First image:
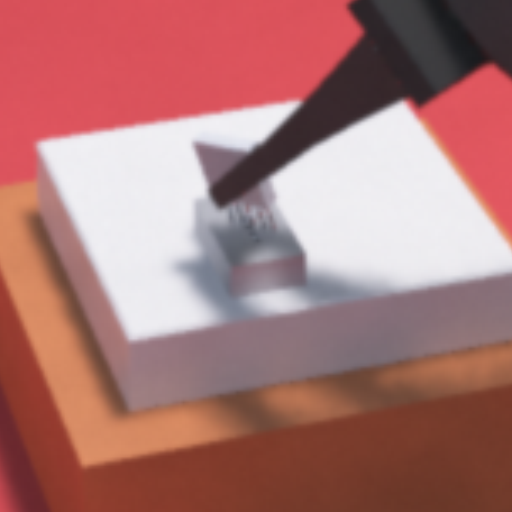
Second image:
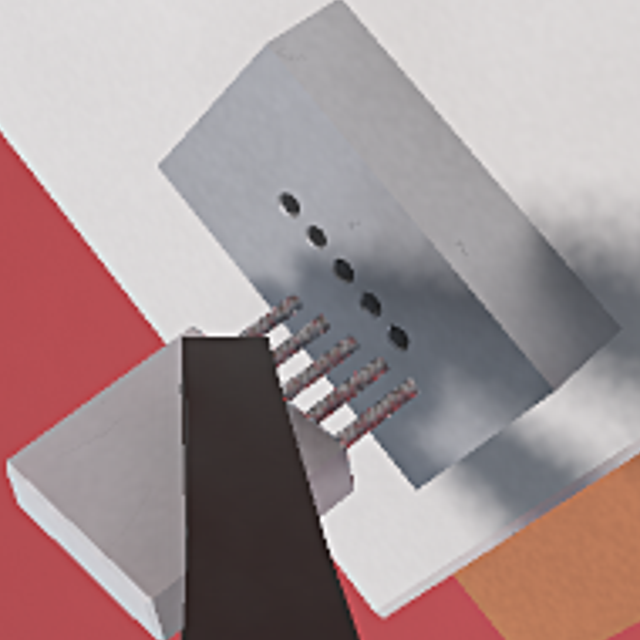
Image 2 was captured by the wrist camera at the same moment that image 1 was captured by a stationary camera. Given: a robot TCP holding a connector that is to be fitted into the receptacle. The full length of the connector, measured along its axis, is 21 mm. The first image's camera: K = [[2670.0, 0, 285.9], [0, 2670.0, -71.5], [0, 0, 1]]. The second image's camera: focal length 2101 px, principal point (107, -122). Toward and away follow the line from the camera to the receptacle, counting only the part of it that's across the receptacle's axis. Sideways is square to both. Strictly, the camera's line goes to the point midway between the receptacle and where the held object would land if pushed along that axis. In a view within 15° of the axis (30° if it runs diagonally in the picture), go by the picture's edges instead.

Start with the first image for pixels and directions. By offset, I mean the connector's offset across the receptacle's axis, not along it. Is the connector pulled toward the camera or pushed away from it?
pulled

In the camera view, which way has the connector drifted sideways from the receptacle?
To the right

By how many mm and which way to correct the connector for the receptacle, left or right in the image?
0.8 mm left

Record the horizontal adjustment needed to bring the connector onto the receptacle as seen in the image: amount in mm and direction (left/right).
0.8 mm left

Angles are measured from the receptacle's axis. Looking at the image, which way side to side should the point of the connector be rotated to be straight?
Left

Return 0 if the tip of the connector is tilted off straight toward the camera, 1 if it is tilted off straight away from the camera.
1

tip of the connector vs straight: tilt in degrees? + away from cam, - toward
+3.5°

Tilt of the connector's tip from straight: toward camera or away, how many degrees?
Away, 3.5°

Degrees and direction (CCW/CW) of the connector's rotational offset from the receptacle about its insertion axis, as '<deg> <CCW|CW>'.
37.4 CCW

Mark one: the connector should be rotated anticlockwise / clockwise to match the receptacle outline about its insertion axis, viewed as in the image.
clockwise
